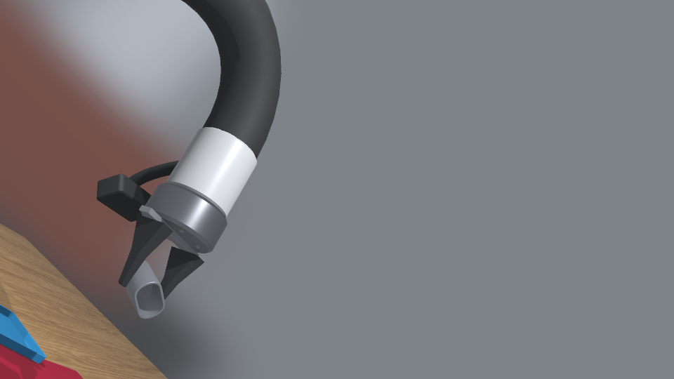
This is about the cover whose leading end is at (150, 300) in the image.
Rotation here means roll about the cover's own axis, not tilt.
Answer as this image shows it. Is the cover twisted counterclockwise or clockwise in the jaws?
Clockwise
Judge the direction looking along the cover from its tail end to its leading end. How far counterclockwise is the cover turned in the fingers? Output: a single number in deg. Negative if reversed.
+24
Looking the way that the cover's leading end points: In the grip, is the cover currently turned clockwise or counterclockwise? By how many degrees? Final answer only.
Counterclockwise, 24°
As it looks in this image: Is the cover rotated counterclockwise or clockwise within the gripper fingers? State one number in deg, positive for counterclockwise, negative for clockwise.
-24
